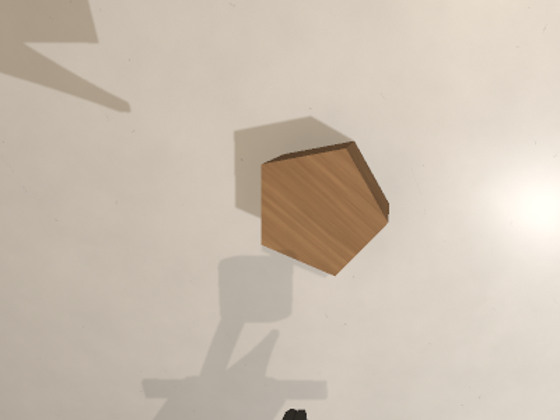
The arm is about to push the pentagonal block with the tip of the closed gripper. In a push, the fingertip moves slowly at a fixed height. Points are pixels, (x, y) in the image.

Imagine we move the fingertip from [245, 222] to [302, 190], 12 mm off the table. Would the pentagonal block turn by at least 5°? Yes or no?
Yes
